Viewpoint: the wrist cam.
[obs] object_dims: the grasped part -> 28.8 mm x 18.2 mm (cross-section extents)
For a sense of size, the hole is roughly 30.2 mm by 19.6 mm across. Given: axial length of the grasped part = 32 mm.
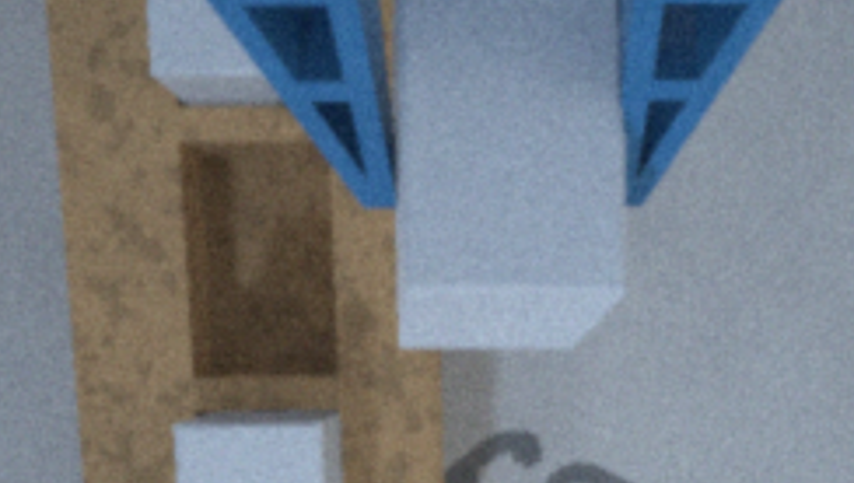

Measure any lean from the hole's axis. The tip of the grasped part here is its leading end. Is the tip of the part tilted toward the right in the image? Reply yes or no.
no
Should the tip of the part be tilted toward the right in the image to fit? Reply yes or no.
yes
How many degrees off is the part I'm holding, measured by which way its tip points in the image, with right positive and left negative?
-4°
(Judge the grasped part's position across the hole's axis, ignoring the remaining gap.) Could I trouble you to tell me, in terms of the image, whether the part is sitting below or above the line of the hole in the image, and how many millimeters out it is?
Above, 3.0 mm
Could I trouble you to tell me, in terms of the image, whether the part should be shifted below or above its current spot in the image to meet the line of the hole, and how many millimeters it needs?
Below, 3.0 mm
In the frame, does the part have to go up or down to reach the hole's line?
It has to go down in the frame.
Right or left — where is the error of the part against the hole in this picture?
Right
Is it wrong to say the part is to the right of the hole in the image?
No
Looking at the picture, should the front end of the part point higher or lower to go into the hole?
higher
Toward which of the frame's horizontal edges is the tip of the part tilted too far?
Toward the bottom edge
